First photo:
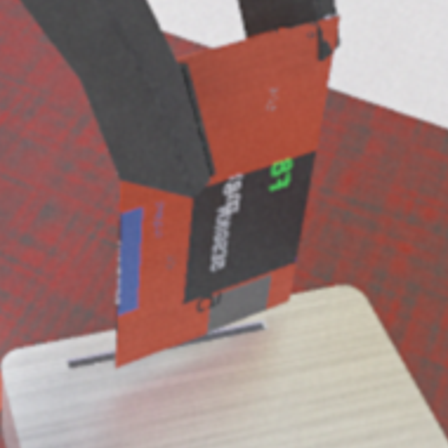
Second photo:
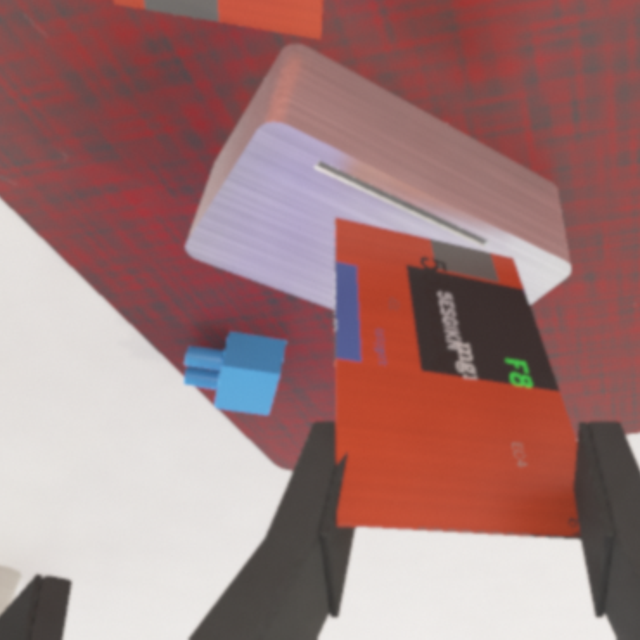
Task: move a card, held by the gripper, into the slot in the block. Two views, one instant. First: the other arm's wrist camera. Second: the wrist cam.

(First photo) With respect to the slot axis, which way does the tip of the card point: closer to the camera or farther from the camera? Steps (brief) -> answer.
Tip at (204, 333)
50 mm back along its center line: (222, 180)
If it were straight, that would be at (238, 212)
The difference has a component of 31.2 px farther from the camera
At about 3.24 px/mm, that's 31.2 / 3.24 = 9.6 mm
Its back end leans asin(9.6 / 50) = 11° that way, so its tip points closer to the camera
So: Closer
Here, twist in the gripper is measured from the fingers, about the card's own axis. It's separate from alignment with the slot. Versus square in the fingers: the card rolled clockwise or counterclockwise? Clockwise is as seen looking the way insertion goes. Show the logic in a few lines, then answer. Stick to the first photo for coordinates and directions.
Across its tip, its midline runs from (120, 366) to (284, 302)
Square in the fingers, that would run from (147, 390) to (255, 283)
So it's rolled about 23° clockwise
So: Clockwise
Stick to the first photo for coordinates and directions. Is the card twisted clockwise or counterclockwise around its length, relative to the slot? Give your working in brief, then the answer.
Across its tip, its midline runs from (120, 366) to (284, 302)
Matched to the slot, that would run from (111, 351) to (295, 316)
So it's rolled about 12° counterclockwise
So: Counterclockwise
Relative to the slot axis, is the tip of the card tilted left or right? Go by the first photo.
Right
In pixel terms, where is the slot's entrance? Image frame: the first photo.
(167, 344)
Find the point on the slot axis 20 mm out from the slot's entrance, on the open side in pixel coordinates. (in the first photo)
(177, 302)
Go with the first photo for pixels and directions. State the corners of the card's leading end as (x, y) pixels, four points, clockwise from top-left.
(119, 365), (283, 301), (285, 303), (121, 367)
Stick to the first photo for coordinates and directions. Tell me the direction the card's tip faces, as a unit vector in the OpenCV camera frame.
[0.04, 0.81, 0.59]
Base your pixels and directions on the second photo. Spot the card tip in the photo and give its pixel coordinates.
(428, 239)
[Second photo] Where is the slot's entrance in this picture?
(407, 207)
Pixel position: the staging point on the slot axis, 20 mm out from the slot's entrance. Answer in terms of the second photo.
(405, 261)
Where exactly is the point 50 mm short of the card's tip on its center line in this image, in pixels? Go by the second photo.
(454, 377)
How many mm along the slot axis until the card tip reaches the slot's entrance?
6.0 mm
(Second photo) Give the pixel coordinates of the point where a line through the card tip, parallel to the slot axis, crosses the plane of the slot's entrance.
(428, 223)
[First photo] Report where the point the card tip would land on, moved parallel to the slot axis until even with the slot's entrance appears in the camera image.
(201, 345)
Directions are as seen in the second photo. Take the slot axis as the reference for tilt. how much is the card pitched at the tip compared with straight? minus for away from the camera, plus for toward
-10°
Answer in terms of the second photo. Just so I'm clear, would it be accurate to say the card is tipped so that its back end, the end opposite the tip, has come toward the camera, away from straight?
Yes
